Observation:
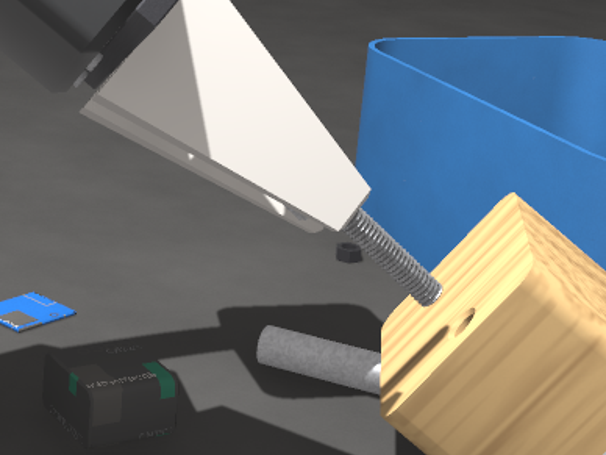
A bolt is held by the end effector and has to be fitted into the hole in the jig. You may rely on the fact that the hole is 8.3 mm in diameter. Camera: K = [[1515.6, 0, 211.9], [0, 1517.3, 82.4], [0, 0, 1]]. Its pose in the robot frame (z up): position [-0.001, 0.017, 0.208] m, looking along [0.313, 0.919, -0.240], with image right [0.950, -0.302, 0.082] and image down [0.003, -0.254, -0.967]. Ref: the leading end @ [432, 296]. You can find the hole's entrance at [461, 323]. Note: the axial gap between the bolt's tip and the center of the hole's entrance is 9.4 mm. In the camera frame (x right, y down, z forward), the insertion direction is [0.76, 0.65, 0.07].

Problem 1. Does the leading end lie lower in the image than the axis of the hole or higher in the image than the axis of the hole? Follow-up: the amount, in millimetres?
higher, 0.5 mm

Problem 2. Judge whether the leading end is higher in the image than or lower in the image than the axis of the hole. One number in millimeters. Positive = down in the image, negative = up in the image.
-0.5

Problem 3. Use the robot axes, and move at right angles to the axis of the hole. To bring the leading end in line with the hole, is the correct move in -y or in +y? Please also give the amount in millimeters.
-y, 4.4 mm

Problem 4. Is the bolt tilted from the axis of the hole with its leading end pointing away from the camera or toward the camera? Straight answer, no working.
away

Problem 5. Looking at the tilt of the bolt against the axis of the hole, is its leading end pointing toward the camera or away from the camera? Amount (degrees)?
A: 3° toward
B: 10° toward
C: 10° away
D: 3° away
C

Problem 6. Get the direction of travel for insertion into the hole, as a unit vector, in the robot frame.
[0.74, -0.33, -0.58]

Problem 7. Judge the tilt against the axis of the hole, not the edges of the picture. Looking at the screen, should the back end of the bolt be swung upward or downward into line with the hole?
downward

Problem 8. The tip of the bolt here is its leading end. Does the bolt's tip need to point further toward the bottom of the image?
No

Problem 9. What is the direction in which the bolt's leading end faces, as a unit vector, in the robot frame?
[0.74, -0.16, -0.65]

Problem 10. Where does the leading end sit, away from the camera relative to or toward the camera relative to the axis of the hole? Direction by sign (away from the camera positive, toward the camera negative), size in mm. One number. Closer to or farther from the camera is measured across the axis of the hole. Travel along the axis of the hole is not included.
4.6
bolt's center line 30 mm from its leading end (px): [355, 222]
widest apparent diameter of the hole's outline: 31 px
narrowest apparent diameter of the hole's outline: 9 px
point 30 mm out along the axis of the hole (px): [375, 250]
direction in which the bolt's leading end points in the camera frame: [0.70, 0.67, 0.24]
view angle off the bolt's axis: 65°
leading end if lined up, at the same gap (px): [434, 300]
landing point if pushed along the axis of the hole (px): [458, 318]
